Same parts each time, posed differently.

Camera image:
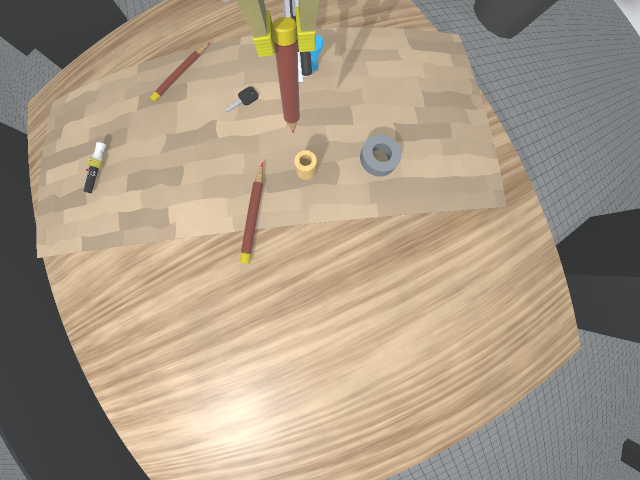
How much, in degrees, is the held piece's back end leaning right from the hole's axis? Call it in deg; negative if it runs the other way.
2
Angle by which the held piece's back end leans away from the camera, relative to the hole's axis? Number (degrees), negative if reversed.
3
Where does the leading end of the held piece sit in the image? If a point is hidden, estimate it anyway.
x=293, y=132
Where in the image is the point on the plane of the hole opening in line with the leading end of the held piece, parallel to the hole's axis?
x=298, y=160
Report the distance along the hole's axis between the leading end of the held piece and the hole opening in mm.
Hard to tell from this far: about 50 to 82 mm. A closer look would settle it.

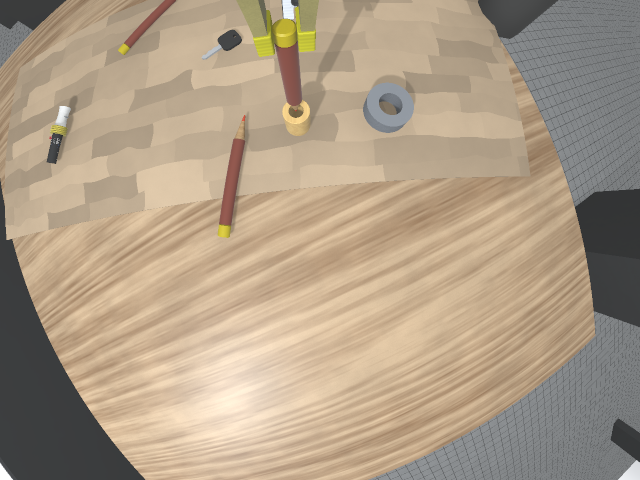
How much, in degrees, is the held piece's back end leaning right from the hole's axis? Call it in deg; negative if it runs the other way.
0
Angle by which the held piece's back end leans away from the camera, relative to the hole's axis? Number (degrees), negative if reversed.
0
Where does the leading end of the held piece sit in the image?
x=296, y=110
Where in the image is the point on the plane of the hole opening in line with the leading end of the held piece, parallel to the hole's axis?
x=296, y=111
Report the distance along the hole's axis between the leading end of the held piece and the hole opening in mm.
0 mm

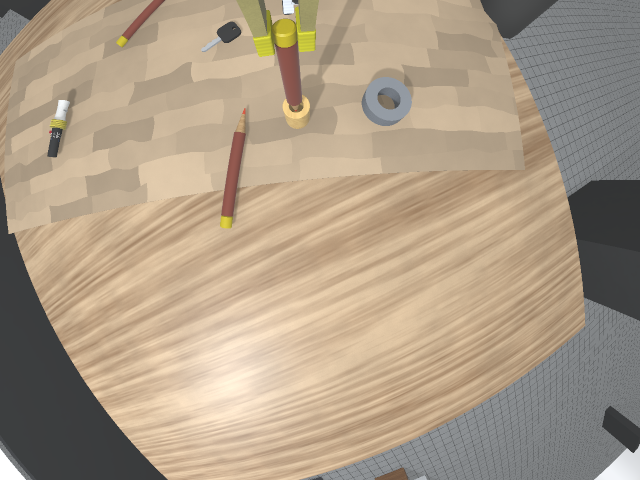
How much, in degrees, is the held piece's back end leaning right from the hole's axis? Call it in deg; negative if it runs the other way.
0
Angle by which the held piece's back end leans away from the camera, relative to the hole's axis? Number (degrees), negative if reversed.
4
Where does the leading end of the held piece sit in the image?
x=296, y=110
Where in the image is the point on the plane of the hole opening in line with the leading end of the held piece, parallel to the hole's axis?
x=296, y=112
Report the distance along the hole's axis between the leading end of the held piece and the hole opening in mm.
Hard to tell from this far: about 0 to 14 mm. A closer look would settle it.

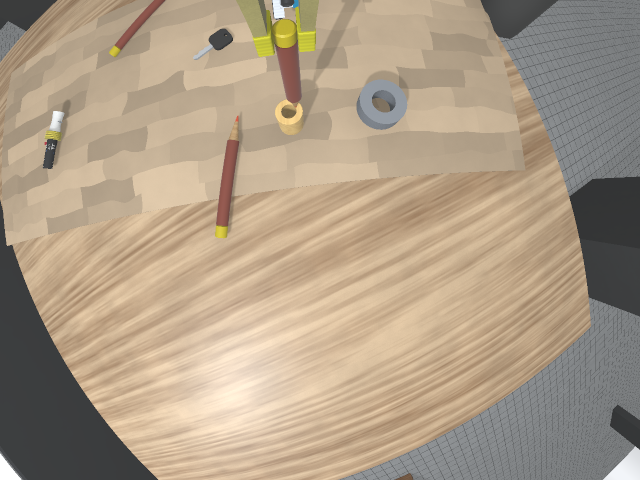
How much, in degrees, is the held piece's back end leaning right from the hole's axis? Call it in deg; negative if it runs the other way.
0
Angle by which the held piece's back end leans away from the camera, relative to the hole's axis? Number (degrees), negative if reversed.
1
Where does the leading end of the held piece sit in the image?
x=295, y=107
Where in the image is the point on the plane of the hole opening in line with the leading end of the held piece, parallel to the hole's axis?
x=295, y=107
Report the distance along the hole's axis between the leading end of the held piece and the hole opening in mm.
Hard to tell from this far: about 0 to 10 mm. A closer look would settle it.

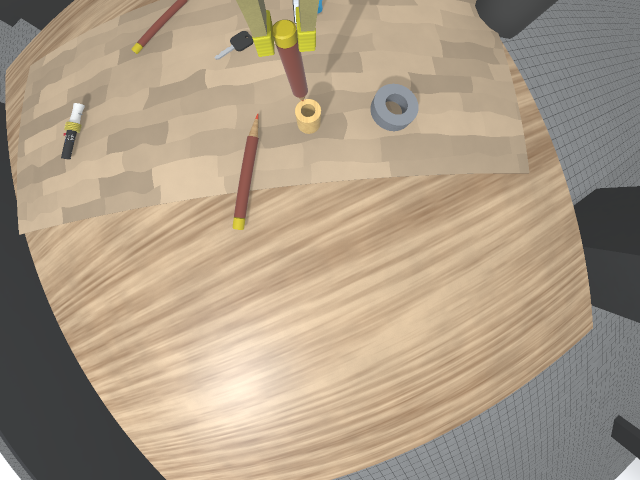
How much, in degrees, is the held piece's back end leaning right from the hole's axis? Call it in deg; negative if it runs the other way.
-3
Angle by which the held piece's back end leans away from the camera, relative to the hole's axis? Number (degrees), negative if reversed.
-4
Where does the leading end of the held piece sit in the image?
x=302, y=100
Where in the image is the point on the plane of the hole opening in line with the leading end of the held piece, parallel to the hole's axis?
x=303, y=107
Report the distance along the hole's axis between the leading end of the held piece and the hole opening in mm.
Hard to tell from this far: about 0 to 26 mm. A closer look would settle it.

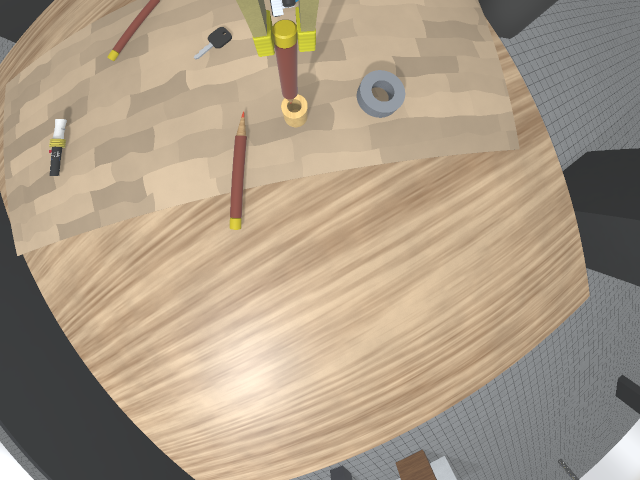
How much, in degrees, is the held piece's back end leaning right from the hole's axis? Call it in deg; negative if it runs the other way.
2
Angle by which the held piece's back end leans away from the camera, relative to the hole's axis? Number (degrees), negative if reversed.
1
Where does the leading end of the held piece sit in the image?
x=290, y=102
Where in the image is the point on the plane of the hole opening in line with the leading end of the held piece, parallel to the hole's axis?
x=291, y=106
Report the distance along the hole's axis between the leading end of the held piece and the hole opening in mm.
Hard to tell from this far: about 0 to 21 mm. A closer look would settle it.

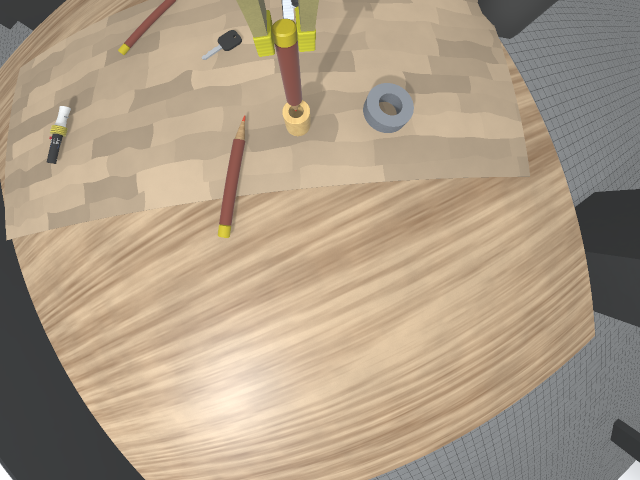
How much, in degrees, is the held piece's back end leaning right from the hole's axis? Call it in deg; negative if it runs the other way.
0
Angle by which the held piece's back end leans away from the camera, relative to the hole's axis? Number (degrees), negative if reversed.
0
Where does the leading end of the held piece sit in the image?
x=296, y=110
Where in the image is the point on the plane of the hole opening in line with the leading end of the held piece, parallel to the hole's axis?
x=296, y=111
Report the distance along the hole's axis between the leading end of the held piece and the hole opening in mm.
1 mm
